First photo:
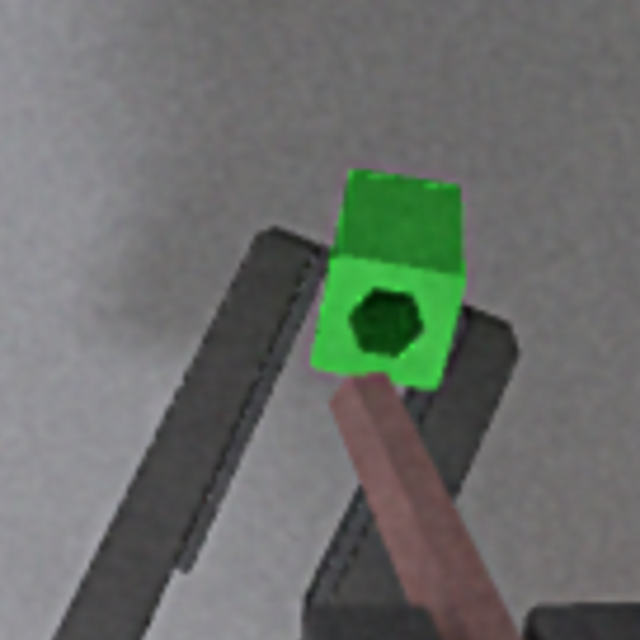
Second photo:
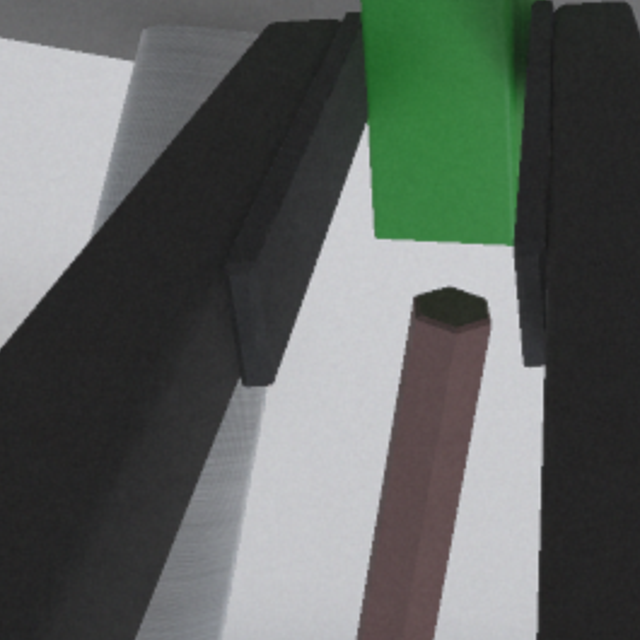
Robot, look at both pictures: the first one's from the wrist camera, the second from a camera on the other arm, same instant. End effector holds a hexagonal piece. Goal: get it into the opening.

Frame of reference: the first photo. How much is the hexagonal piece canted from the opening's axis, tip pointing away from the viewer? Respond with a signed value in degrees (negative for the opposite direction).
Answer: -1
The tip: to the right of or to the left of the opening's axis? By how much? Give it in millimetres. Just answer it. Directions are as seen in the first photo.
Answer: 1.4 mm left
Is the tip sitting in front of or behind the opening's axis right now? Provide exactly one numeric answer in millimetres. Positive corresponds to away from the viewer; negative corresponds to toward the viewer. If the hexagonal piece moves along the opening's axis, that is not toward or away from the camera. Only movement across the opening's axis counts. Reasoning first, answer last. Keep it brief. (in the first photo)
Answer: The first photo: tip at [364, 401], opening at [386, 323]
The second photo: tip at [453, 306], opening at [466, 214]
Let g be the gap along the axis, d the offset away from the first photo's camera, and s the offset to the right in the first photo
s ≈ -1.4 mm
In the first photo it looks 7.4 mm out along the axis: 0.33 g + 0.94 d + 0.01 s = 7.4
In the second photo it looks 7.2 mm out along the axis: 0.93 g + 0.33 d - 0.16 s = 7.2
Solving: g = 5.4 mm, d = 6.0 mm
Answer: 6.0
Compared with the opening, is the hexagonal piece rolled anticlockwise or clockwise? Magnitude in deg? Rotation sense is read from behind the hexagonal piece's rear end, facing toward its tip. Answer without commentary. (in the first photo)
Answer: 6° anticlockwise
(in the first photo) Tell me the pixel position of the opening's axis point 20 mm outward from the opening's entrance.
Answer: [379, 402]
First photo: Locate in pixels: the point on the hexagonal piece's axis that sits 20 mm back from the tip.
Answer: [406, 493]
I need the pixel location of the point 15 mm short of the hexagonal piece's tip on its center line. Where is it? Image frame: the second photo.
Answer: [425, 465]
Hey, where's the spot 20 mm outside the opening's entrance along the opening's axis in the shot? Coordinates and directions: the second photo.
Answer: [476, 429]
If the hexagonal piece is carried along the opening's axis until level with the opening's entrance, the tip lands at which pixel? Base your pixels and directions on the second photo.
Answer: [450, 244]
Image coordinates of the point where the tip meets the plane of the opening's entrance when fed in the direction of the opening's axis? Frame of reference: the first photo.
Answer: [366, 380]
